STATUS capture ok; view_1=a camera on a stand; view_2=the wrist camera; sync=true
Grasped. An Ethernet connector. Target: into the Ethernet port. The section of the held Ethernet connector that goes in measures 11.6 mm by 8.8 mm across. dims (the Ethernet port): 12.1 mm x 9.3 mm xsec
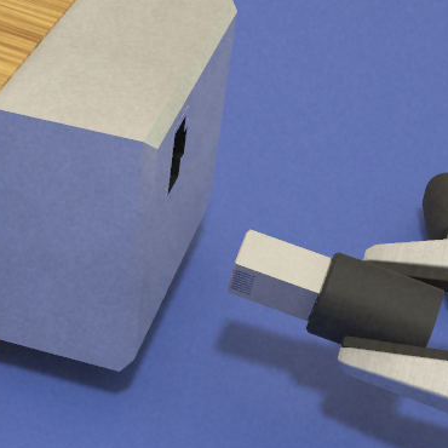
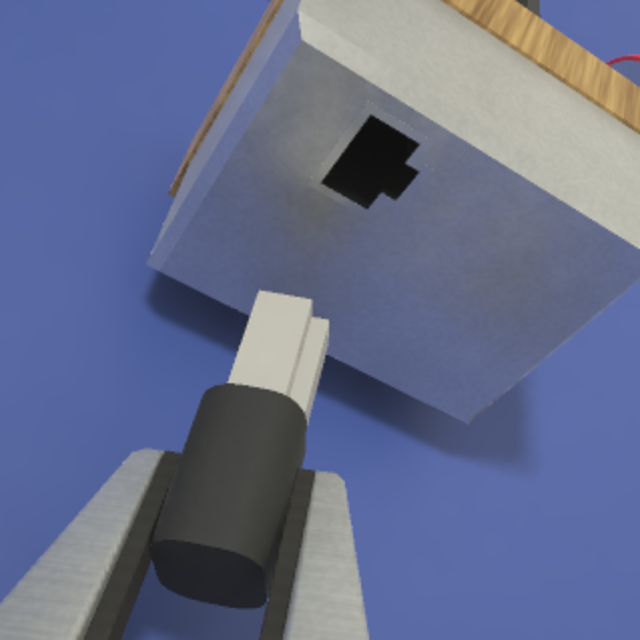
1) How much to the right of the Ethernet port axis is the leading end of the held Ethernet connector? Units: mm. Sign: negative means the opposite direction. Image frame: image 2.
-6.0
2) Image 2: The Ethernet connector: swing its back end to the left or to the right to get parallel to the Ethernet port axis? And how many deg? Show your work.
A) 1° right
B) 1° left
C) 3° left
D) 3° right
Leading end at x=286, y=323
30 mm back along its center line: x=220, y=541
If it were straight, that would be at x=237, y=529
The difference has a component of 15.6 px to the left
At about 9.77 px/mm, that's 15.6 / 9.77 = 1.6 mm
Its back end leans asin(1.6 / 30) = 3° that way, so its leading end points to the right
=> D
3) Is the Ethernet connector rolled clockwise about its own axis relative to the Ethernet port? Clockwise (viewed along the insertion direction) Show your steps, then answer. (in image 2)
Across its leading end, its midline runs from x=252, y=317 to x=320, y=329
Matched to the Ethernet port, that would run from x=255, y=308 to x=316, y=338
So it's rolled about 27° anticlockwise
=> No
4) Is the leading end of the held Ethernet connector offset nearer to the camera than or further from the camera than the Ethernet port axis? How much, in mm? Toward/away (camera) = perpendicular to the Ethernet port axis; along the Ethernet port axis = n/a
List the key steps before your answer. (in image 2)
Image 2: leading end at x=286, y=323, Ethernet port at x=369, y=163
Image 1: leading end at x=236, y=261, Ethernet port at x=176, y=155
Let g be the gap along the axis, d the offset away from image 2's camera, and s the offset to the right in image 2
s ≈ -6.0 mm
In image 2 it looks 21.3 mm out along the axis: 0.56 g + 0.82 d + 0.04 s = 21.3
In image 1 it looks 14.2 mm out along the axis: 0.98 g + 0.14 d + 0.11 s = 14.2
Solving: g = 12.6 mm, d = 17.6 mm
=> Further, 17.6 mm
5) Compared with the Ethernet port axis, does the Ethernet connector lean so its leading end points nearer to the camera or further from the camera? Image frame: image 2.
Nearer
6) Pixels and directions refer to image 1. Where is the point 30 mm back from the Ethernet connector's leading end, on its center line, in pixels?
x=405, y=322
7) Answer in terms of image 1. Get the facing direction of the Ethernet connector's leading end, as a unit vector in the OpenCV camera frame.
[-0.93, -0.34, 0.16]
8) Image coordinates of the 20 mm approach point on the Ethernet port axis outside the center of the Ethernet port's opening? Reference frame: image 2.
x=350, y=270
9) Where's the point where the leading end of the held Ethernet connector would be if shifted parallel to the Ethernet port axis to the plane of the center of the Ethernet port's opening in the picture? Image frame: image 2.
x=301, y=259
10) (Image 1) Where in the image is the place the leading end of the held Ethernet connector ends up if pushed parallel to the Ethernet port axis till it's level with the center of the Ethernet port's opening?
x=166, y=244
